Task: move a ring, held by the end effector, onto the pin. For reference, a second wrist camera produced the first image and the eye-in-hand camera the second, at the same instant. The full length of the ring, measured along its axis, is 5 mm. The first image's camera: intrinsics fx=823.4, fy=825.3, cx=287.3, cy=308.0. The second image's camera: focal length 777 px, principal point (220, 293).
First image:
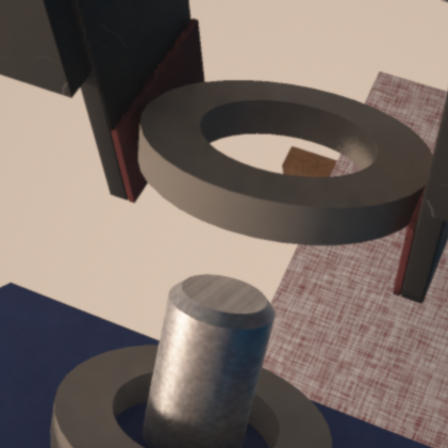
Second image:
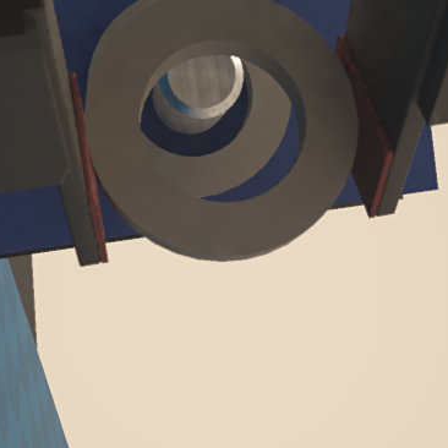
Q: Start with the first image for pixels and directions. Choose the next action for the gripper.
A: Swing the ring's tail end 4 degrees right and 10 degrees to the far side, pivoting on its leading end. Move the ring 4.0 mm left and 10.8 mm to the near side. Then slide it straight on.
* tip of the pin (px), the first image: (224, 293)
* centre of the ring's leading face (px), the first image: (283, 171)
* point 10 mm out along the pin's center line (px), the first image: (240, 223)
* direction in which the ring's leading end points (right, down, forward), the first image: [-0.15, 0.81, 0.57]
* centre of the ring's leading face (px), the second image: (219, 132)
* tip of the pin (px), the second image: (201, 73)
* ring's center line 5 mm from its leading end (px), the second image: (223, 120)
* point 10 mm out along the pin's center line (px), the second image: (208, 60)
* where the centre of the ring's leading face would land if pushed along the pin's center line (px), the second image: (208, 143)
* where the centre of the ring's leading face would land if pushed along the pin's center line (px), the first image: (260, 270)
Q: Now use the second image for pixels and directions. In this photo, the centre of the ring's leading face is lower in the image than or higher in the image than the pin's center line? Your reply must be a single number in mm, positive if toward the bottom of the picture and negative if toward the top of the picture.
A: 11.5
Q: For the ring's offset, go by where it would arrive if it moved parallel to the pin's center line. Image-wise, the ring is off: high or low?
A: Low
